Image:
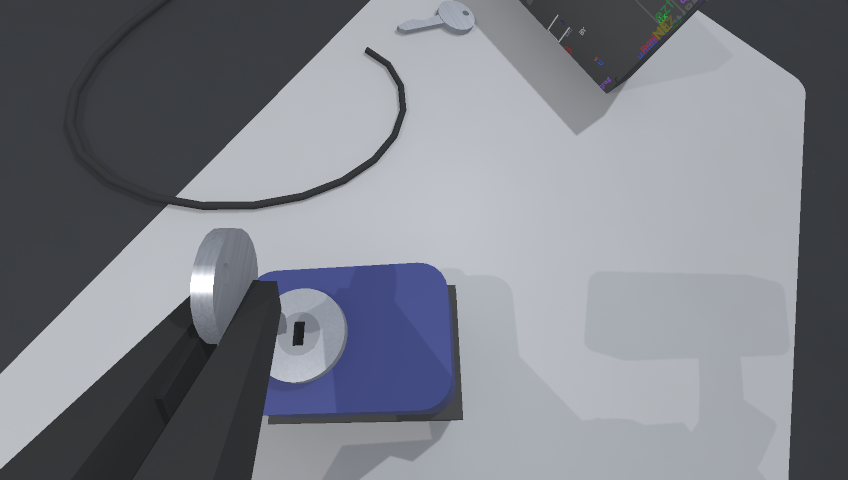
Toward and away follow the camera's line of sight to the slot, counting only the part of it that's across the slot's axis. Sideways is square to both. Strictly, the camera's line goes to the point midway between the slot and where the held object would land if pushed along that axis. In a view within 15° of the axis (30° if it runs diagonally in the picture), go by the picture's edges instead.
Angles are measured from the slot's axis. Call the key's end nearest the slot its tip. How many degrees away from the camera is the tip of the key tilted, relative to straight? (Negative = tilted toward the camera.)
6°

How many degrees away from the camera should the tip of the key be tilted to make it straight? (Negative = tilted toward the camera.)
-6°

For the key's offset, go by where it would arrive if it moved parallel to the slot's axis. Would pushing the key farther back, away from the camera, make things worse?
Yes

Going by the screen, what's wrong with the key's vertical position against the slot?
It's low

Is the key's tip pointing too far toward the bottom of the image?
Yes
